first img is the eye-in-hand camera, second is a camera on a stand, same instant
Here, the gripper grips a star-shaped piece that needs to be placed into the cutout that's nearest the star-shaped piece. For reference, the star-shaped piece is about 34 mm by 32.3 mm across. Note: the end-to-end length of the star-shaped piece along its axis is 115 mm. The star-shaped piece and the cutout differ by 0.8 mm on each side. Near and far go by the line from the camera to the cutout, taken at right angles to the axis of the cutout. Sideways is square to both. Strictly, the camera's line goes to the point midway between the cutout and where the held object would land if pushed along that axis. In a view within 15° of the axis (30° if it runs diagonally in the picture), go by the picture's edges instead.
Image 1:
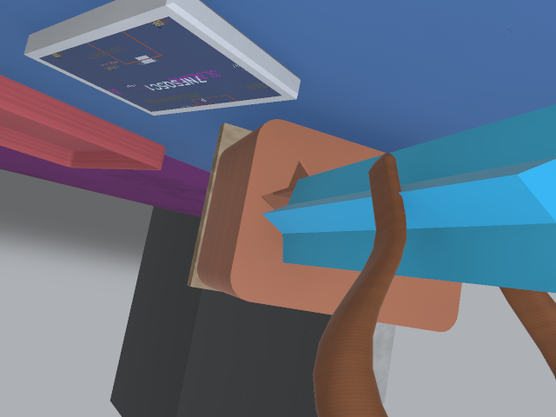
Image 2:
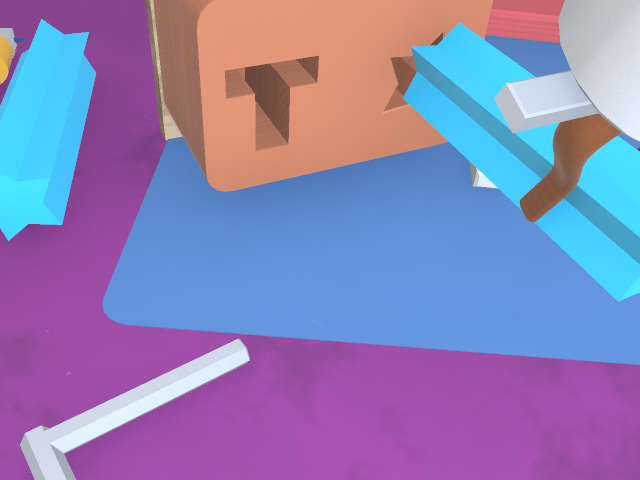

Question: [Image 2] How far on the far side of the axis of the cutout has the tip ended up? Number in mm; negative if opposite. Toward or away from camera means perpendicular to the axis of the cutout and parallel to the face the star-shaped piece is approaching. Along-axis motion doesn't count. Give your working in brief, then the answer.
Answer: Image 2: tip at (439,67), cutout at (422,79)
Image 1: tip at (302,223), cutout at (304,206)
Let g be the gap along the axis, d the offset away from image 2's camera, and s the offset downward in image 2
s ≈ -7.6 mm
In image 2 it looks 1.7 mm out along the axis: 0.69 g + 0.72 d + 0.01 s = 1.7
In image 1 it looks -1.8 mm out along the axis: 0.44 g - 0.44 d + 0.78 s = -1.8
Solving: g = 6.1 mm, d = -3.3 mm
So: -3.3
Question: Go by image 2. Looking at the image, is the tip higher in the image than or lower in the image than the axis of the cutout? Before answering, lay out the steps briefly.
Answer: Tip at (439,67), cutout at (422,79)
Gap along the axis ≈ 6.1 mm
Pushed straight in, it lands at (430,60)
Its miss has a component of 20.2 px up in the image
Scale that way ≈ 2.67 px/mm
Offset = 20.2 / 2.67 = 7.6 mm
So: Higher
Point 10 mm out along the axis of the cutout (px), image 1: (315,204)
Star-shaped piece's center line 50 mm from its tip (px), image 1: (373,217)
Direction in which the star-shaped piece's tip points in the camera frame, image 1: [-0.38, 0.06, 0.92]
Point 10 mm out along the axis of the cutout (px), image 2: (436,91)
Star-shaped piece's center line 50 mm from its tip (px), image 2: (520,134)
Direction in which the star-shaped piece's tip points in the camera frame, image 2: [-0.42, -0.62, 0.67]
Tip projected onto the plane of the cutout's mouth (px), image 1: (296,223)
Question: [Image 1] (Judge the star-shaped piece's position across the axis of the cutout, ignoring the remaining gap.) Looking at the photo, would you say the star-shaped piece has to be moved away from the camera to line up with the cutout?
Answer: Yes
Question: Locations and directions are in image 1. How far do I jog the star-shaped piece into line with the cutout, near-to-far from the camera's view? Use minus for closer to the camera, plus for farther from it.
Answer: +4.7 mm
